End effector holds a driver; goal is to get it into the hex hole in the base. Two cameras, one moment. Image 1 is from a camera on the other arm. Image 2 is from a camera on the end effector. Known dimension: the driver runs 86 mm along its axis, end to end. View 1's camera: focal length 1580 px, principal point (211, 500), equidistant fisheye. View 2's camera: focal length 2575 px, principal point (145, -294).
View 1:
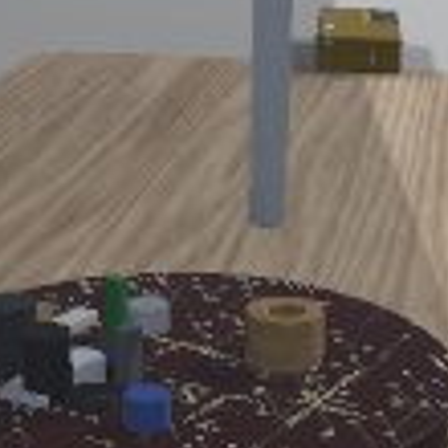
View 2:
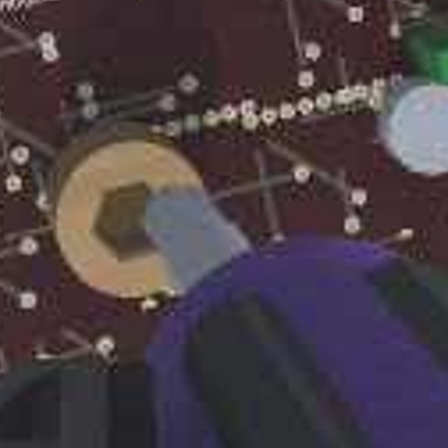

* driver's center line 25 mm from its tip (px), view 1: (272, 22)
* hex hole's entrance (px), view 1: (285, 309)
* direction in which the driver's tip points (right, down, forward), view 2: [-0.13, -0.03, 0.99]

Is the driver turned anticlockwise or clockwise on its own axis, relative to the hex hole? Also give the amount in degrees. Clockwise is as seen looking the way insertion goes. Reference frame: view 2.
clockwise, 11°

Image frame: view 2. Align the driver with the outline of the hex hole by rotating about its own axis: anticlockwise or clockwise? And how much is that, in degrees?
anticlockwise, 11°

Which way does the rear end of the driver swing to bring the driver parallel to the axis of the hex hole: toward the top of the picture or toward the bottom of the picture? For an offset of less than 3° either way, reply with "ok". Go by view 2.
ok
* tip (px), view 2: (179, 218)
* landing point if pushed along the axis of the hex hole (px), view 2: (152, 176)
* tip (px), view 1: (266, 223)
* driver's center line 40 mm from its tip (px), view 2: (314, 425)
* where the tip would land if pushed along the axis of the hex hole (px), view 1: (264, 312)

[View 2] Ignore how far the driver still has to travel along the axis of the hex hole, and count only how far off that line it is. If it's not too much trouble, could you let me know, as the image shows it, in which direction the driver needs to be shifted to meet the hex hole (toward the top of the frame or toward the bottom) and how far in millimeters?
Toward the bottom of the frame, 2.7 mm

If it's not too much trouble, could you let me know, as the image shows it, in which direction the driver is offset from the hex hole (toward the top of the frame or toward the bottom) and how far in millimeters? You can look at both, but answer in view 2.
Toward the top of the frame, 2.7 mm
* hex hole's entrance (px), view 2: (133, 219)
